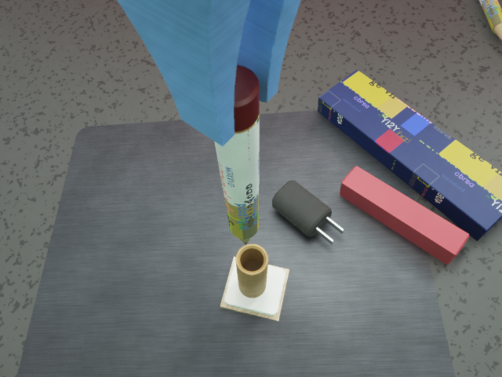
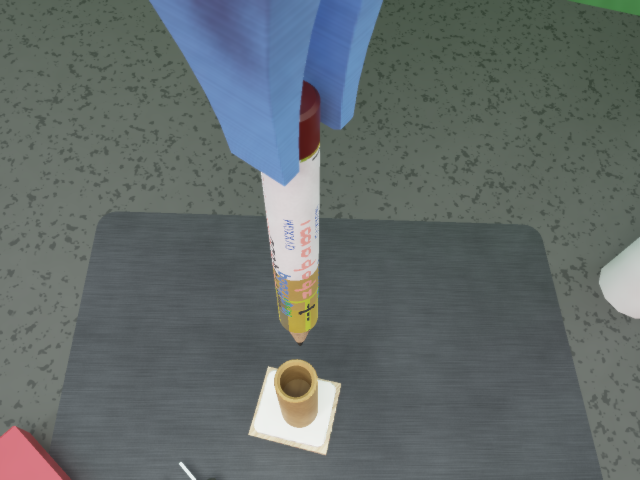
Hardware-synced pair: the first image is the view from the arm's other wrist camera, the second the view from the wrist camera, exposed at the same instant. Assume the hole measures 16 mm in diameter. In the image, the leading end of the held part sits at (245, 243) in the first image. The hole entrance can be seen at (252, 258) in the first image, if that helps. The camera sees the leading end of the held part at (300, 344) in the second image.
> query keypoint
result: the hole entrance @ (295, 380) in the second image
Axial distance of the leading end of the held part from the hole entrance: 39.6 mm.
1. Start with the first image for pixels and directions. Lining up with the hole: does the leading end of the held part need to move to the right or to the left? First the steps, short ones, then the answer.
Leading end at (245, 243), hole at (252, 258)
Gap along the axis ≈ 39.6 mm
Pushed straight in, it lands at (246, 265)
Its miss has a component of 5.5 px to the left
Scale that way ≈ 1.52 px/mm
Offset = 5.5 / 1.52 = 3.6 mm
=> right
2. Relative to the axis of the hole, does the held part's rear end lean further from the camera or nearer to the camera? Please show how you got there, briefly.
Leading end at (245, 243)
50 mm back along its center line: (242, 209)
If it were straight, that would be at (243, 204)
The difference has a component of 4.9 px nearer to the camera
At about 1.91 px/mm, that's 4.9 / 1.91 = 2.6 mm
Its rear end leans asin(2.6 / 50) = 3° that way, so its leading end points further from the camera
=> nearer
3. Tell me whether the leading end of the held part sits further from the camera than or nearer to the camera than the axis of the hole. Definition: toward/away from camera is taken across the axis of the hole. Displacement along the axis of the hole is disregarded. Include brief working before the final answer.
The first image: leading end at (245, 243), hole at (252, 258)
The second image: leading end at (300, 344), hole at (295, 380)
Let g be the gap along the axis, d the offset away from the first image's camera, and s the offset to the right in the first image
s ≈ -3.6 mm
In the first image it looks 8.9 mm out along the axis: 0.33 g + 0.94 d + 0.02 s = 8.9
In the second image it looks 14.8 mm out along the axis: 0.28 g - 0.95 d + 0.11 s = 14.8
Solving: g = 39.5 mm, d = -4.3 mm
=> nearer
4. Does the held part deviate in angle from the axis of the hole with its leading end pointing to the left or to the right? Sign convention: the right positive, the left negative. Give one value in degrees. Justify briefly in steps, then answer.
Leading end at (245, 243)
50 mm back along its center line: (242, 209)
If it were straight, that would be at (243, 204)
The difference has a component of 1.2 px to the left
At about 2.13 px/mm, that's 1.2 / 2.13 = 0.6 mm
Its rear end leans asin(0.6 / 50) = 1° that way, so its leading end points to the right
=> 1
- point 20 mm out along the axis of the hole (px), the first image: (251, 248)
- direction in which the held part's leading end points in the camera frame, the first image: [0.02, 0.43, 0.90]
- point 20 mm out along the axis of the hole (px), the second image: (294, 368)
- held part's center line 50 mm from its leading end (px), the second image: (297, 289)
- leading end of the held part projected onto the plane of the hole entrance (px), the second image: (302, 371)
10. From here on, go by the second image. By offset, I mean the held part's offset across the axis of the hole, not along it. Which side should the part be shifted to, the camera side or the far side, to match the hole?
The camera side, 4.0 mm.
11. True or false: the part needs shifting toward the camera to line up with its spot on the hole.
True
